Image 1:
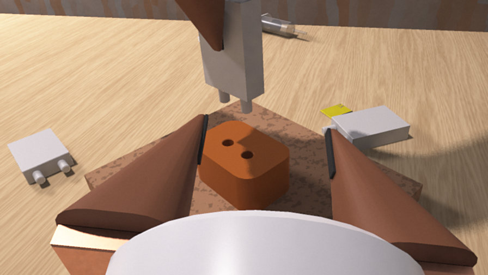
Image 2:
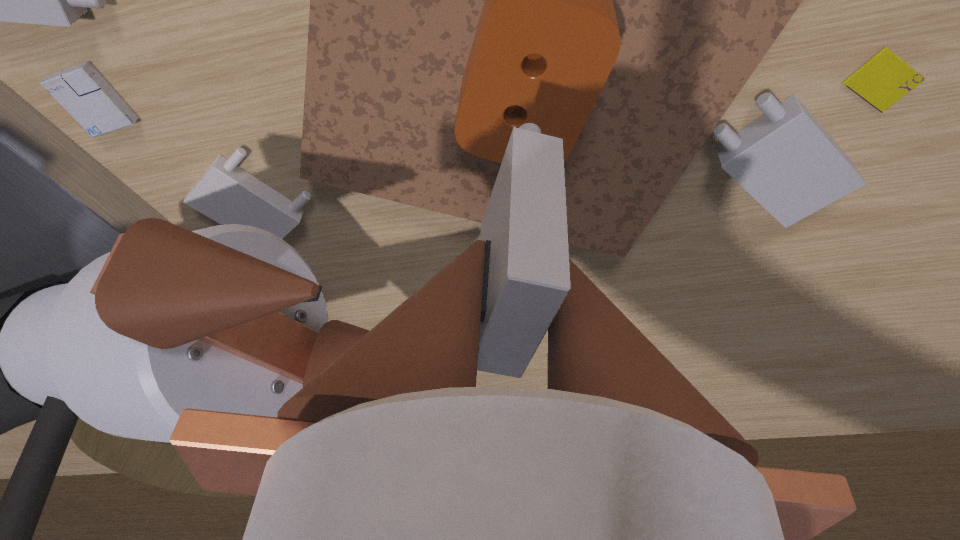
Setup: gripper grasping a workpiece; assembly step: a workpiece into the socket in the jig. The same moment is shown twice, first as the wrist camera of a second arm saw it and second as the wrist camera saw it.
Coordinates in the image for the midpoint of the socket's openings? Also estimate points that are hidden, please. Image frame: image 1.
(237, 148)
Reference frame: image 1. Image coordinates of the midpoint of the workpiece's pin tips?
(235, 106)
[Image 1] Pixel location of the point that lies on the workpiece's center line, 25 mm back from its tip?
(231, 62)
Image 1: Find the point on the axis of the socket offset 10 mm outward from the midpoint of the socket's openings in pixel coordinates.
(236, 134)
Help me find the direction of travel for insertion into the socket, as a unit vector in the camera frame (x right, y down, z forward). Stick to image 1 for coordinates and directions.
[0.07, 0.82, 0.57]
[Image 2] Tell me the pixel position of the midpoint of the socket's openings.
(524, 92)
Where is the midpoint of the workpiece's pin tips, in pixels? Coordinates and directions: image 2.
(519, 157)
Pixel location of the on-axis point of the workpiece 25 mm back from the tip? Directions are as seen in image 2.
(517, 223)
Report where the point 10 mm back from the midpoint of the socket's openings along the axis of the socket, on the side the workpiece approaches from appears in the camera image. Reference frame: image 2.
(523, 111)
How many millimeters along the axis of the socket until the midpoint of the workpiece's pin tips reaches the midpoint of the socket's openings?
29 mm
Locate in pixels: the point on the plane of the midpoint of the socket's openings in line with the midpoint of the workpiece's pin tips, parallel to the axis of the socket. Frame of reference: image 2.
(521, 98)
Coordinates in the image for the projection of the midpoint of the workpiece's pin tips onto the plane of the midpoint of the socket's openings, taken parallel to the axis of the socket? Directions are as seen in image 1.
(239, 149)
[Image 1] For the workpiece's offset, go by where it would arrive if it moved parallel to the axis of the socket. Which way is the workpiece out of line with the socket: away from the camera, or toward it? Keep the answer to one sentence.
It is out of line toward the camera.
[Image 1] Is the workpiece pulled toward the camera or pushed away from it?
pulled
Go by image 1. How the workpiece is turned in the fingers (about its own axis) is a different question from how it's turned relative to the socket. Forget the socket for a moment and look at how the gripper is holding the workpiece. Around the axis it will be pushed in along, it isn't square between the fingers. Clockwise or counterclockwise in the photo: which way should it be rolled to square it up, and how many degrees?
counterclockwise, 7.8 degrees
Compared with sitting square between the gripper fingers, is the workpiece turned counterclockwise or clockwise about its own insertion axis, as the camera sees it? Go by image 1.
Clockwise
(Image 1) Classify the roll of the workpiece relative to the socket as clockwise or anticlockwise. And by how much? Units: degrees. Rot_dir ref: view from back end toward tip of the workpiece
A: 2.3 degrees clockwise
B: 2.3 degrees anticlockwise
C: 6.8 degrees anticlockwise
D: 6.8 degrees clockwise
B
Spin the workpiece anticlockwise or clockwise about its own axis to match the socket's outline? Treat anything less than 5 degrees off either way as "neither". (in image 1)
neither
